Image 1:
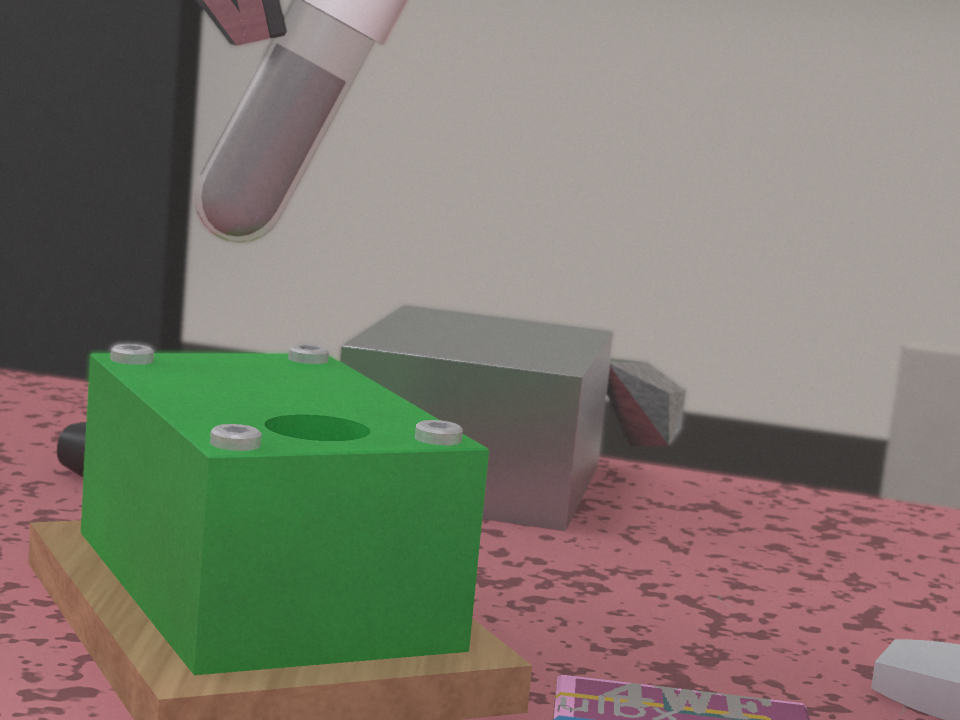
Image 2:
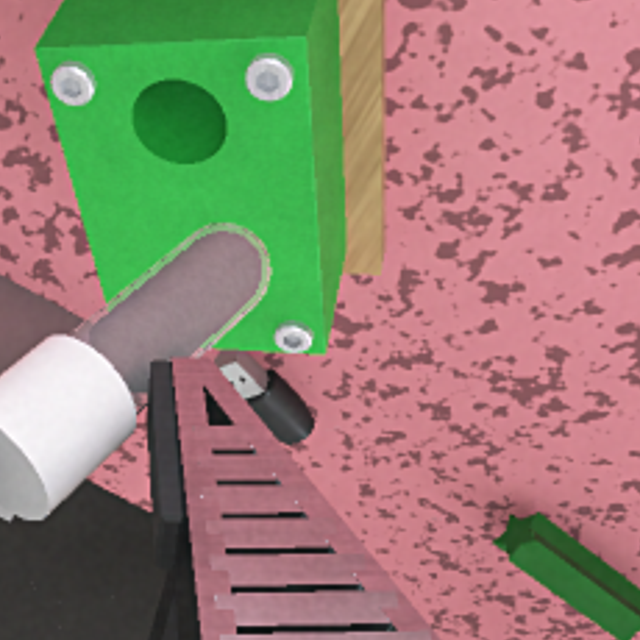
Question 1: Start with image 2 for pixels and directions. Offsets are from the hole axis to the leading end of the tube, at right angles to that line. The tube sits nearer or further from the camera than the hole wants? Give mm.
Nearer, 4.6 mm.
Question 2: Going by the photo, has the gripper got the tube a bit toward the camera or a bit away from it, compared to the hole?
A bit toward the camera, 4.6 mm.
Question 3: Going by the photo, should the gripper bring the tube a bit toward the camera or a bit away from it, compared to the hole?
A bit away from the camera, 4.6 mm.
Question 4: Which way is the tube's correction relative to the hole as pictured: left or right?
Left
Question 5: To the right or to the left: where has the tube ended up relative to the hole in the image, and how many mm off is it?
To the right, 15.5 mm
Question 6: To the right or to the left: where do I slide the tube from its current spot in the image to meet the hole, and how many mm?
To the left, 15.5 mm
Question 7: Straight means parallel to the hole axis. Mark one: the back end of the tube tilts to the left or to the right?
left
